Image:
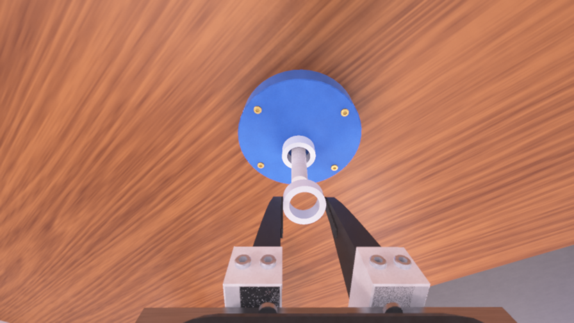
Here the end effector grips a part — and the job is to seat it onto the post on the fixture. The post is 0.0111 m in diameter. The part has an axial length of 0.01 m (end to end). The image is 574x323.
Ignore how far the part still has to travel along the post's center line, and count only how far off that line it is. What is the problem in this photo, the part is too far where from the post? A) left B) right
B
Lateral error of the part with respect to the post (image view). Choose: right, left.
Right
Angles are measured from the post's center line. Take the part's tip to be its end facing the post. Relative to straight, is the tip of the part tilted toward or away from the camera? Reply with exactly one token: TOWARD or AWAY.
AWAY
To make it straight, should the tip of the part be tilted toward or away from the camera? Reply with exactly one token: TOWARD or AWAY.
TOWARD
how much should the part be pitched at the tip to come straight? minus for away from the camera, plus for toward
+18.2°
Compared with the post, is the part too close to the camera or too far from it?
Too far
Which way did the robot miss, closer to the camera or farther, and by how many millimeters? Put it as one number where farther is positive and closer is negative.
+1.8 mm
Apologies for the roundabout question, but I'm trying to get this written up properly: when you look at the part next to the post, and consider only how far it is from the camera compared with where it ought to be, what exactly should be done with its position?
Move it closer to the camera
